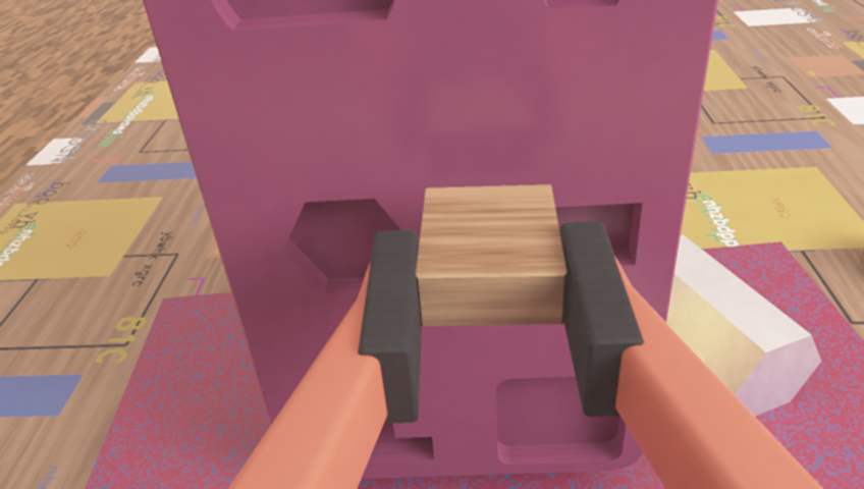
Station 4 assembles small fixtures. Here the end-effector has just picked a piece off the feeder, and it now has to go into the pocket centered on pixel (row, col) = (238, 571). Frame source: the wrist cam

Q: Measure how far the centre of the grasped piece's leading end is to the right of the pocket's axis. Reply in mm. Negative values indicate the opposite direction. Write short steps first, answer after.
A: Leading end at (488, 209), pocket at (571, 238)
Gap along the axis ≈ 12.0 mm
Pushed straight in, it lands at (485, 179)
Its miss has a component of 72.9 px left
Scale that way ≈ 4.65 px/mm
Offset = 72.9 / 4.65 = 15.7 mm
So: -15.7
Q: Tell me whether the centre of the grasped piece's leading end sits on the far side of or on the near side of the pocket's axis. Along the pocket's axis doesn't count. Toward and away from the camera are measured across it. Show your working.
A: Leading end at (488, 209), pocket at (571, 238)
Gap along the axis ≈ 12.0 mm
Pushed straight in, it lands at (485, 179)
Its miss has a component of 74.2 px to the near side
Scale that way ≈ 3.85 px/mm
Offset = 74.2 / 3.85 = 19.3 mm
So: Near side
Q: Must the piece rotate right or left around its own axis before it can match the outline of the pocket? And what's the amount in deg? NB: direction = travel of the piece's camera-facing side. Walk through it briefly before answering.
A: Across its leading end, its midline runs from (430, 211) to (547, 208)
Matched to the pocket, that would run from (430, 211) to (547, 207)
So it's rolled about 0°
So: 0°
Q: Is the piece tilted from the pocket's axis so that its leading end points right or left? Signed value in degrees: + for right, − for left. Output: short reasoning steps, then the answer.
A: Leading end at (488, 209)
20 mm back along its center line: (490, 271)
If it were straight, that would be at (494, 271)
The difference has a component of 4.4 px left
At about 5.77 px/mm, that's 4.4 / 5.77 = 0.8 mm
Its tail end leans asin(0.8 / 20) = 2° that way, so its leading end points right
So: 2
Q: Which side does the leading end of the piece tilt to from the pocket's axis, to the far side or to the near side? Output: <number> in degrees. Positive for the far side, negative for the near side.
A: 1
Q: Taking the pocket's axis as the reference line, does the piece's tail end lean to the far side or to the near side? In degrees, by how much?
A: Near side, 1°
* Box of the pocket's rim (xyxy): [503, 202, 642, 271]
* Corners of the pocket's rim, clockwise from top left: (503, 209), (642, 202), (635, 265), (504, 271)
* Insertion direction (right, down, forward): [0.01, -0.57, 0.82]
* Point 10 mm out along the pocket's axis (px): (578, 265)
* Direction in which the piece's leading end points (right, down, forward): [0.05, -0.57, 0.82]
